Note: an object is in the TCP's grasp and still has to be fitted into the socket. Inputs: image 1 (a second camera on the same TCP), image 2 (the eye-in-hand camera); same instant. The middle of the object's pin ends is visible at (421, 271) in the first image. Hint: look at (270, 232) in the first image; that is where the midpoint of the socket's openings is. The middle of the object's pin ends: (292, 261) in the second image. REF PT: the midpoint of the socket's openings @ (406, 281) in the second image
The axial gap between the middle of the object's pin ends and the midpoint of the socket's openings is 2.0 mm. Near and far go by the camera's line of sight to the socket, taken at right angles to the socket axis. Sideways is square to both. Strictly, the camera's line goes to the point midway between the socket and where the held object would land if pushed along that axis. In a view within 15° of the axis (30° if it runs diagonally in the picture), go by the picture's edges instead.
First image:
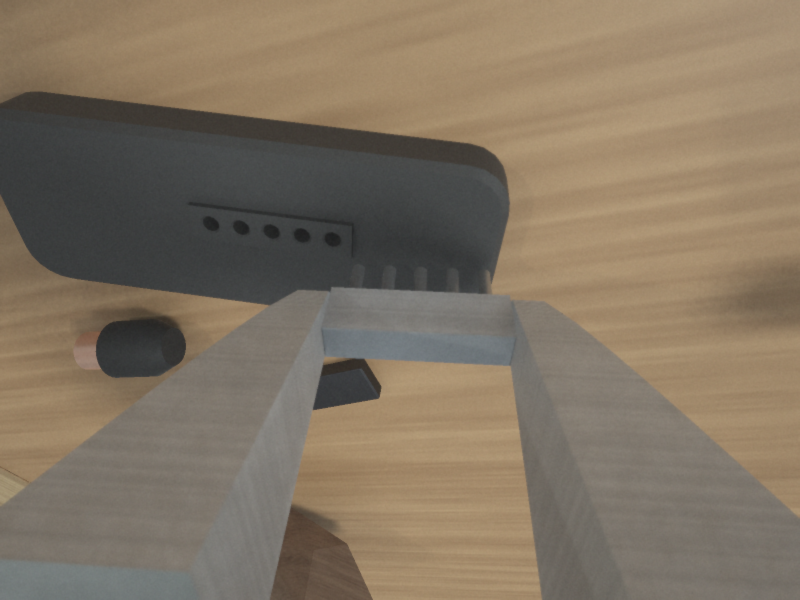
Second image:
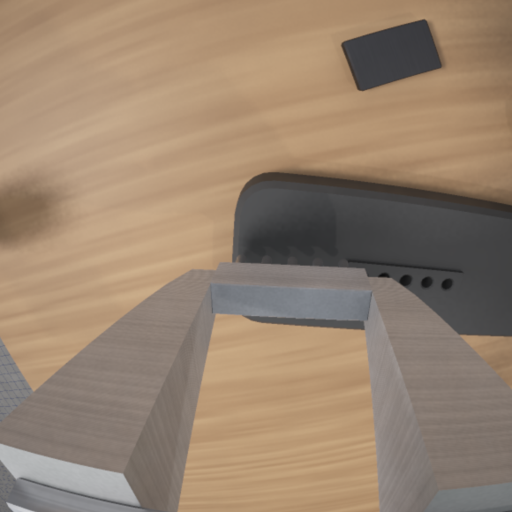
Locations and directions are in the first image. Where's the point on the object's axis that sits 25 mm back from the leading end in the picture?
(417, 341)
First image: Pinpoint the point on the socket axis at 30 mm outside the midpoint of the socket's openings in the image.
(225, 308)
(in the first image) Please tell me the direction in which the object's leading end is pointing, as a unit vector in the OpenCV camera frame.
[0.06, -0.65, 0.76]
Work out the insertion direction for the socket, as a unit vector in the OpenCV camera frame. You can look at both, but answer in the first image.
[0.11, -0.63, 0.77]
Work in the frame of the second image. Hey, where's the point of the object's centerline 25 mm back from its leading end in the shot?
(290, 299)
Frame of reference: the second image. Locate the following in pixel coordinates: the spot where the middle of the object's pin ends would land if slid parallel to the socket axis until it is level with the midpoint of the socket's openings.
(292, 258)
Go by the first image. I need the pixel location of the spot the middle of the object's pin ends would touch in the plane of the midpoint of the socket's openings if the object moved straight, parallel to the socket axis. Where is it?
(421, 267)
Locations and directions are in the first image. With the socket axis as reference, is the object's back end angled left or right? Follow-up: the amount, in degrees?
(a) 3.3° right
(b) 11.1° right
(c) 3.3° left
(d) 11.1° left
a
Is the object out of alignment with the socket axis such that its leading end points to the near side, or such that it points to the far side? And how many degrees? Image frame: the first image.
0.0°
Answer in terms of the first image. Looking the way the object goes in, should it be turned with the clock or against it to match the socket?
With it
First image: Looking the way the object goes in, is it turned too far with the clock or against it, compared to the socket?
Against it
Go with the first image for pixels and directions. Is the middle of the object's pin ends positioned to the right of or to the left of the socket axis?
Right
